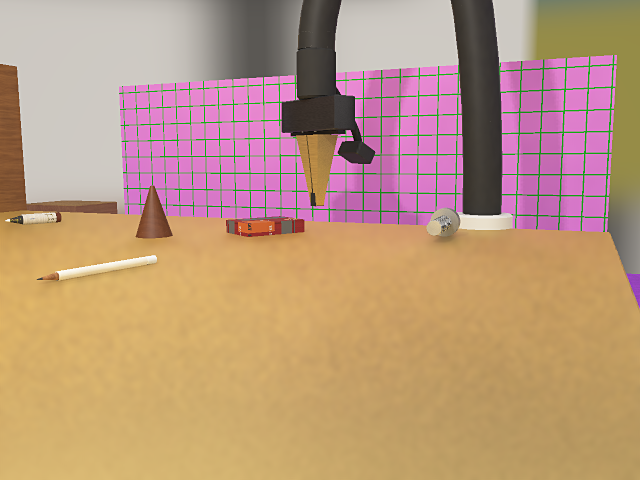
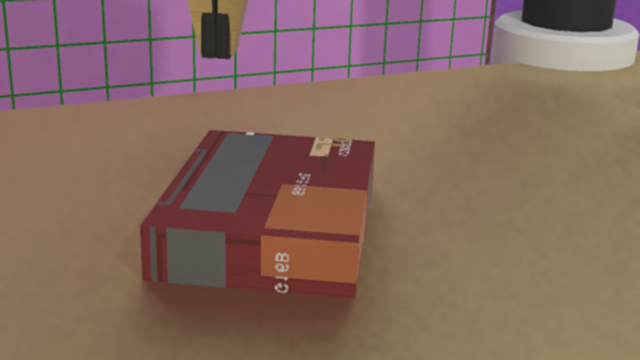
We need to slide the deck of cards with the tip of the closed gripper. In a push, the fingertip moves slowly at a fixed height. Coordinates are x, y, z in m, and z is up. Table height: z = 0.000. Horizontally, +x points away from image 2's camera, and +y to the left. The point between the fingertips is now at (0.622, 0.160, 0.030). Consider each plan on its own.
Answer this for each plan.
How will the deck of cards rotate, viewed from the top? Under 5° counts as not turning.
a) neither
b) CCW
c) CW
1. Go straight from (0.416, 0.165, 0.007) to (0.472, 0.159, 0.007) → c
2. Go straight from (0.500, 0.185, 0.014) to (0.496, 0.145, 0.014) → a
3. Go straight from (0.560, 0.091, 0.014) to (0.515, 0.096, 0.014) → c
